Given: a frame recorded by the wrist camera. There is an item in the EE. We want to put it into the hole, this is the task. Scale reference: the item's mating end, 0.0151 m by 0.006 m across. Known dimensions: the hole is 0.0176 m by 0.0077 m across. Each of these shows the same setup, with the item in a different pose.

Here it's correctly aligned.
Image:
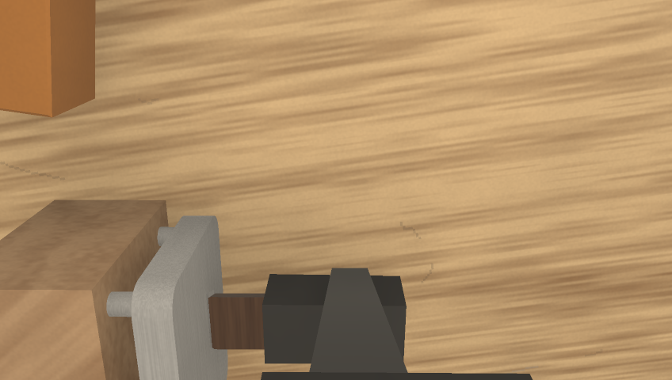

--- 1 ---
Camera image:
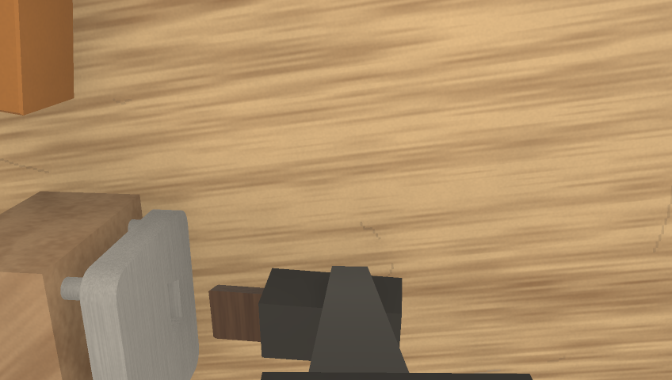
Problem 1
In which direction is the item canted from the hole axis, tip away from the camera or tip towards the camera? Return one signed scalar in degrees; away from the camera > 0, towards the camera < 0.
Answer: 0
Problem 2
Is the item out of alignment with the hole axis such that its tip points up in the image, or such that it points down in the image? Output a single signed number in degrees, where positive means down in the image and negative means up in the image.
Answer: -1
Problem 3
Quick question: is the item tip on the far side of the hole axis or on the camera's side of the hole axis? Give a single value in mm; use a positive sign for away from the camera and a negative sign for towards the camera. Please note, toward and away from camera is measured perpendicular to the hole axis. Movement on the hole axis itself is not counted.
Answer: -4.8
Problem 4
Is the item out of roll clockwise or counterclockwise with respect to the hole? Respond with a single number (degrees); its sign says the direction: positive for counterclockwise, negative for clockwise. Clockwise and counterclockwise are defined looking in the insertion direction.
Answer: 6
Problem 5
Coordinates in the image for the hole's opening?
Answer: (175, 305)
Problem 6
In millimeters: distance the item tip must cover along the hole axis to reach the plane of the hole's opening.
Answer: 12.1 mm
